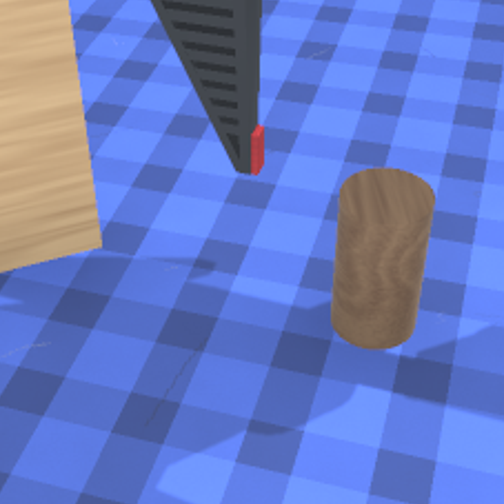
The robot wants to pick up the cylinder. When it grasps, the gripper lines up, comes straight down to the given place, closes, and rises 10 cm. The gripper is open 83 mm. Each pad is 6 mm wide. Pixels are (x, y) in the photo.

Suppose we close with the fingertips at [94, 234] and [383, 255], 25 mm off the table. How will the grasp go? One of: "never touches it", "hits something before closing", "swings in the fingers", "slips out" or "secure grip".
hits something before closing
